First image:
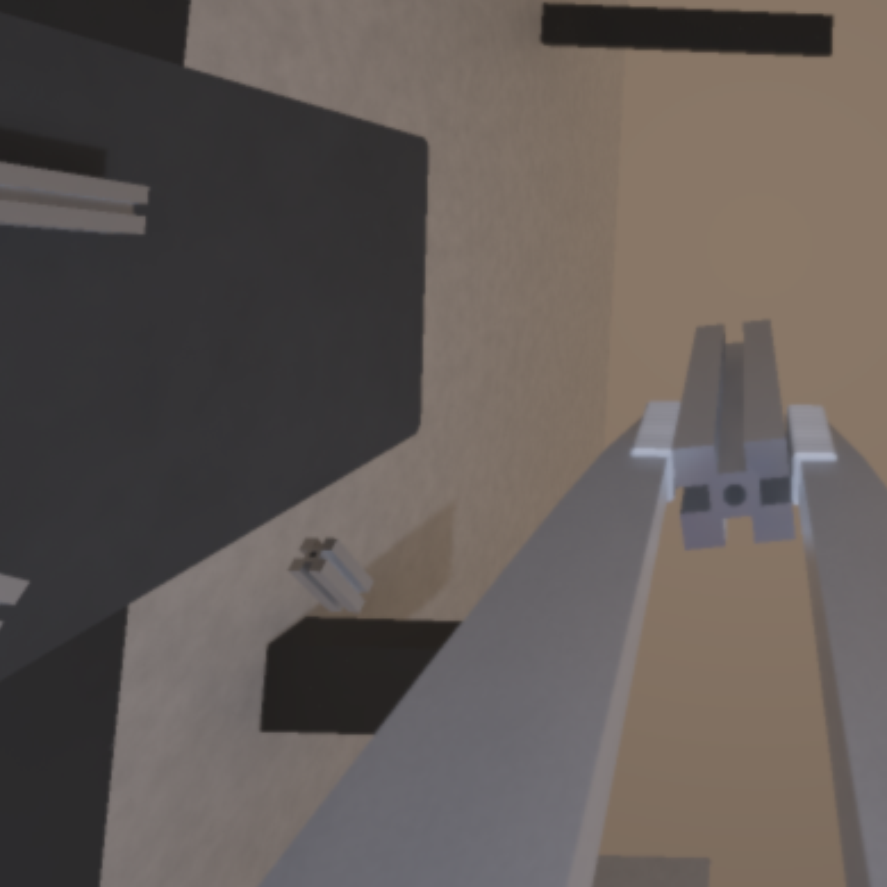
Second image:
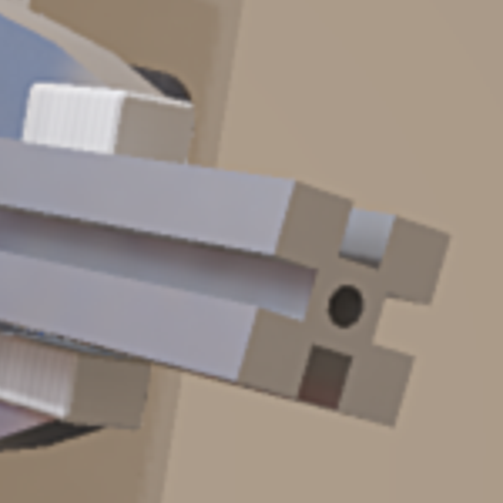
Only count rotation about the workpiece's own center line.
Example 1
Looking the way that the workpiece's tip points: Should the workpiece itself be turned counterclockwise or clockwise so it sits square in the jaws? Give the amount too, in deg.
8 deg clockwise

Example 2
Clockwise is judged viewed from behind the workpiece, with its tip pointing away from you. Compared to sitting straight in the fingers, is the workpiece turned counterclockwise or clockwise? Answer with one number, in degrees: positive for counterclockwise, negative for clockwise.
8

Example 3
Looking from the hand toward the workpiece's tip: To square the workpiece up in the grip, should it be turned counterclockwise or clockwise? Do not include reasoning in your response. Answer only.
clockwise
